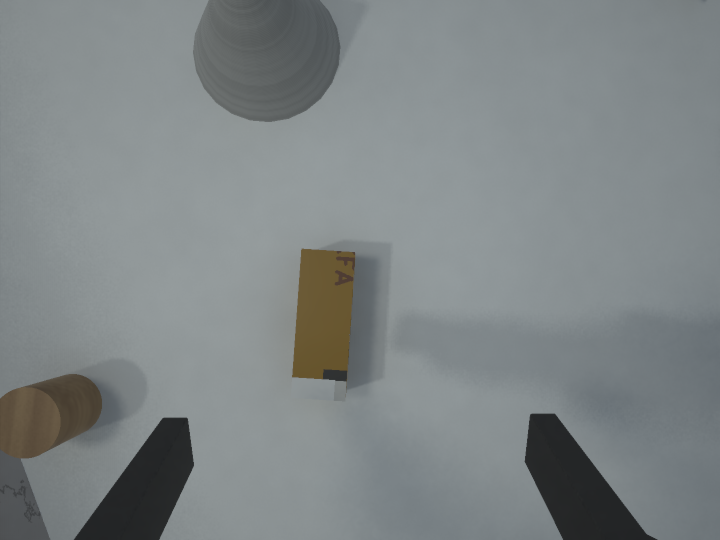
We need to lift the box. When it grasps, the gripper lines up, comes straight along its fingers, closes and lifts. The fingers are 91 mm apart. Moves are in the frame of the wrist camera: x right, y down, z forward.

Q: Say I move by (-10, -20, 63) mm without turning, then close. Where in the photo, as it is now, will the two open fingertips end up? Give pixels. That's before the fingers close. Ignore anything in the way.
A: (222, 336) and (448, 334)

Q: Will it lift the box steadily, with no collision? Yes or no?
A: No

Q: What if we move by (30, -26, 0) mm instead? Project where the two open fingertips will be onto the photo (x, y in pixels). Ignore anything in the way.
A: (303, 346) and (639, 343)

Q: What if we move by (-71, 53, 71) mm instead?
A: (80, 507) and (298, 504)

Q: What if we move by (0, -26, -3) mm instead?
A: (186, 348) and (531, 345)

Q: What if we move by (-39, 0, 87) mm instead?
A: (171, 373) and (373, 371)

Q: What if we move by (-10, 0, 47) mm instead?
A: (210, 396) and (457, 394)

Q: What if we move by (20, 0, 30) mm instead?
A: (281, 410) and (554, 407)

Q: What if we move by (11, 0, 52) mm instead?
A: (268, 393) and (508, 390)

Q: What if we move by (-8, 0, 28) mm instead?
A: (195, 411) and (472, 408)
